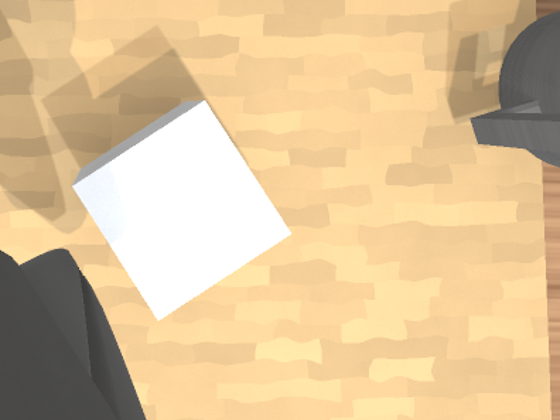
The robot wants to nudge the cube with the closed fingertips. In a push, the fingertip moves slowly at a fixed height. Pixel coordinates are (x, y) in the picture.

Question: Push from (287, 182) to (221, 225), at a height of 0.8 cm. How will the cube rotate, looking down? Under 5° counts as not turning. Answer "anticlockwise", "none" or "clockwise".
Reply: clockwise
